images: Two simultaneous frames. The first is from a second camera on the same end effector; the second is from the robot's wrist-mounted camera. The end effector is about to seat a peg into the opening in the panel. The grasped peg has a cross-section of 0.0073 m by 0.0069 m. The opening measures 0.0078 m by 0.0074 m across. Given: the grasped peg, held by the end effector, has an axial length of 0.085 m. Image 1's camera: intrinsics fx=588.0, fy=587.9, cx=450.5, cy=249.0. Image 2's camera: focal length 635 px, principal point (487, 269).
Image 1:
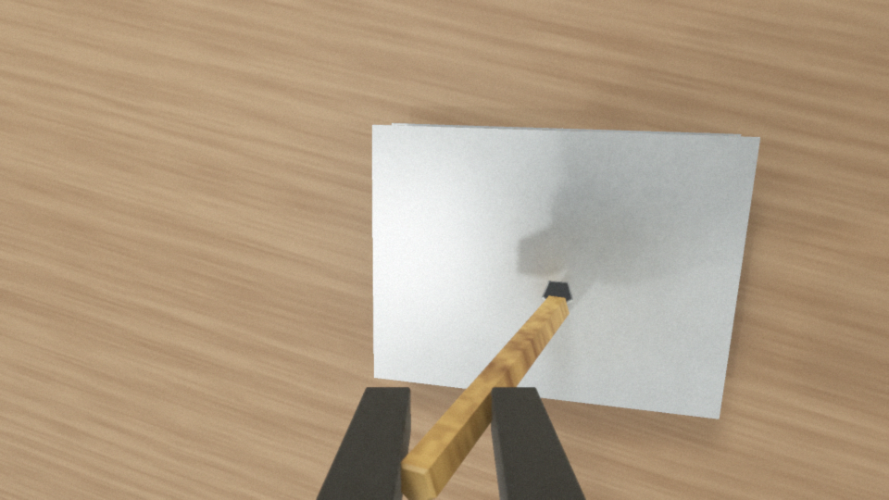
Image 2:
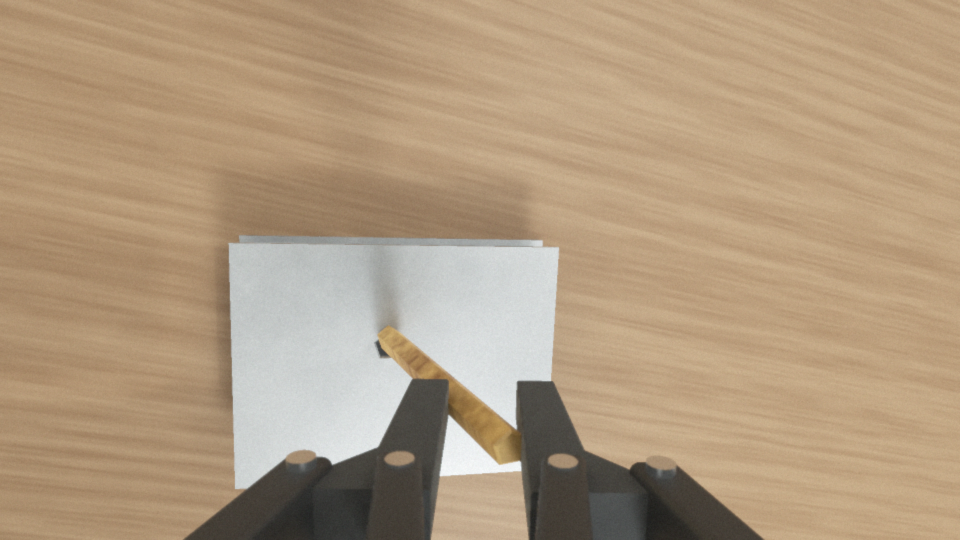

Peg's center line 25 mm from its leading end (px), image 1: (530, 339)
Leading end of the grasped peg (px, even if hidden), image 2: (388, 336)
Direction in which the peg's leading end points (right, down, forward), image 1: [0.41, -0.23, 0.88]
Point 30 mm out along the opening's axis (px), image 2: (394, 379)
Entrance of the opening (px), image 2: (388, 346)

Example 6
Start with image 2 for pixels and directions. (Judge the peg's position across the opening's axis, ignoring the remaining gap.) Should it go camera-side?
No.

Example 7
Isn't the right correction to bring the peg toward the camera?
No
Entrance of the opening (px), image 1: (557, 294)
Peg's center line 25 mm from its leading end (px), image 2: (413, 359)

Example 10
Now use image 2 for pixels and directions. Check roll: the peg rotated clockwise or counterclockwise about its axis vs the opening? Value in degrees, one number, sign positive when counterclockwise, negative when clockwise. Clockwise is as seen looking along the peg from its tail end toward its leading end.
1

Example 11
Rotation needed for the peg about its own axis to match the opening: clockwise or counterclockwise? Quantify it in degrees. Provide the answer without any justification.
1° clockwise

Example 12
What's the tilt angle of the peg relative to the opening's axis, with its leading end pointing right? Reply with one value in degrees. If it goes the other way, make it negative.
-12
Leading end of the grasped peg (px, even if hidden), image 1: (557, 307)
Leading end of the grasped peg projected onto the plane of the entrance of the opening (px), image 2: (388, 336)
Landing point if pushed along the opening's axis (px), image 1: (557, 306)
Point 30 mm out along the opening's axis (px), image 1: (552, 334)

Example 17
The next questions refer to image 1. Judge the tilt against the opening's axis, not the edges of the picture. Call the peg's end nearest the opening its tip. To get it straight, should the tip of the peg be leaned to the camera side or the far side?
Lean it 2° to the far side.

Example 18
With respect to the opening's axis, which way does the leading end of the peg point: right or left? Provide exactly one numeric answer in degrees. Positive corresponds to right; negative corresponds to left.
12

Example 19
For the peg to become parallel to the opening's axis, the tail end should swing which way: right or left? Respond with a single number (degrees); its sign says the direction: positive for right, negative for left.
12
